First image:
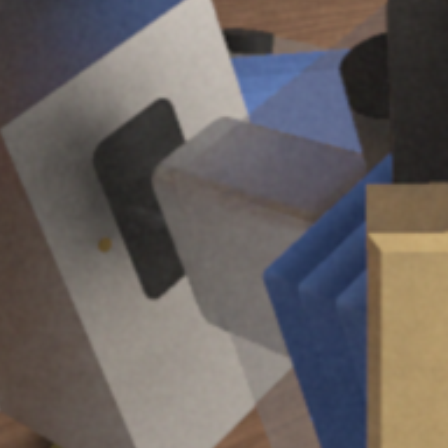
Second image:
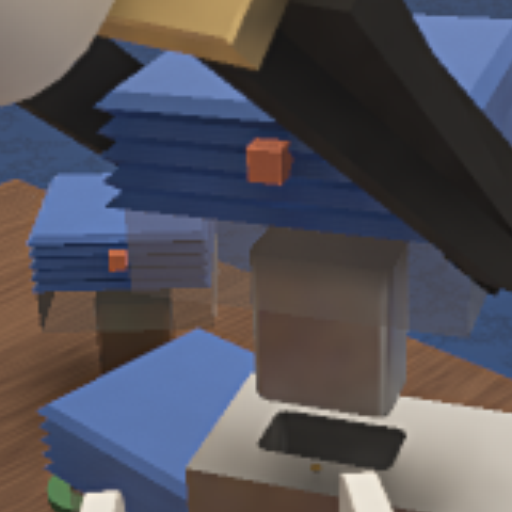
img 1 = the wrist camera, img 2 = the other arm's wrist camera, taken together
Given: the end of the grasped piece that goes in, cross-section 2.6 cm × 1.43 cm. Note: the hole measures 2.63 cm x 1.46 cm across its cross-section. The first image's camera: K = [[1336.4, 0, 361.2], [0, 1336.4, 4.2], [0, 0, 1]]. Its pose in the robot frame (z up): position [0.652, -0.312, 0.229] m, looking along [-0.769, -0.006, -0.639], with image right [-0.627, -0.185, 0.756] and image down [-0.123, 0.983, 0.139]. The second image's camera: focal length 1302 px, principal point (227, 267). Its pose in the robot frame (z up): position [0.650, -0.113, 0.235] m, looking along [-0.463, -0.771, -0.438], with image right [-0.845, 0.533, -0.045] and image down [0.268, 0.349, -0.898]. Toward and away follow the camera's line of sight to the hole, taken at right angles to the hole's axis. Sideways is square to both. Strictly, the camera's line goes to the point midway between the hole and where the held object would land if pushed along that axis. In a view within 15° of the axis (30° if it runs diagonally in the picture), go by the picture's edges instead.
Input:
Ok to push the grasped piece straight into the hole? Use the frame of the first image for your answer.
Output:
Yes. It's lined up and straight, so push it straight in.

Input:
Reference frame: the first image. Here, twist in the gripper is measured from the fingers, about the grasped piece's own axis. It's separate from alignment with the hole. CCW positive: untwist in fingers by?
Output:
-20°

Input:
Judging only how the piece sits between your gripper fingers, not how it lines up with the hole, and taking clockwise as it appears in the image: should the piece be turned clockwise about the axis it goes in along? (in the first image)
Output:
Yes
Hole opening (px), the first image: (158, 199)
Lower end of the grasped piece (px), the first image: (213, 219)
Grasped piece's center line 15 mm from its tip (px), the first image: (297, 248)
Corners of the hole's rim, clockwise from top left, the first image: (87, 151), (168, 90), (221, 243), (149, 307)
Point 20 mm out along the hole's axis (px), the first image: (263, 236)
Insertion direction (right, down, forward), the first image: [-0.76, -0.14, 0.64]
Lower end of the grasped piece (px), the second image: (331, 390)
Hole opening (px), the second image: (332, 439)
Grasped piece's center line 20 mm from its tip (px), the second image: (329, 294)
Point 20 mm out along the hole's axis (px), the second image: (330, 347)
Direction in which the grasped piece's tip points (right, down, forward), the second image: [0.05, 0.90, 0.44]
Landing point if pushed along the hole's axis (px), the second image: (331, 439)
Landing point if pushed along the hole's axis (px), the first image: (158, 200)

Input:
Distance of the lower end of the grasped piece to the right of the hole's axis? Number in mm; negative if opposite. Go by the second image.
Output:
0.0
